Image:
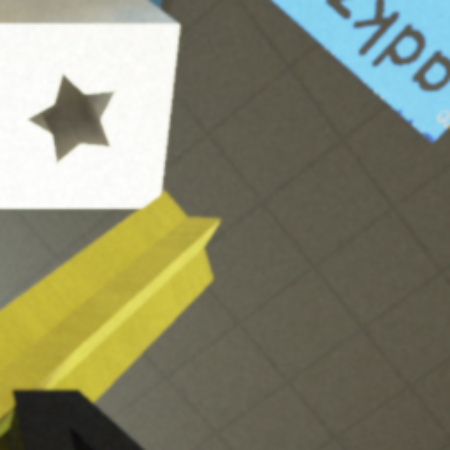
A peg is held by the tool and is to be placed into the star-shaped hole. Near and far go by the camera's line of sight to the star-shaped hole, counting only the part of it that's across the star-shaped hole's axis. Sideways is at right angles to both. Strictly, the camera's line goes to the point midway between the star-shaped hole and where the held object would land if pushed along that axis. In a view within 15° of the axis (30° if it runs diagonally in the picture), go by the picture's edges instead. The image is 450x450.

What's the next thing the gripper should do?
Tilt the peg's rear end 23° to the right and 20° further from the camera, pivoting on its tip. Move the peg 2.8 mm to the left and 4.6 mm nearer to the camera. Then slide it straight in.
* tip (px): (175, 241)
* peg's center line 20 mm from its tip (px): (114, 293)
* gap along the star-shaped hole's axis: 47.3 mm
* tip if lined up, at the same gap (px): (134, 222)
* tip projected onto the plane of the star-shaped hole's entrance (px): (106, 134)
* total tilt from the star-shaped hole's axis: 30°
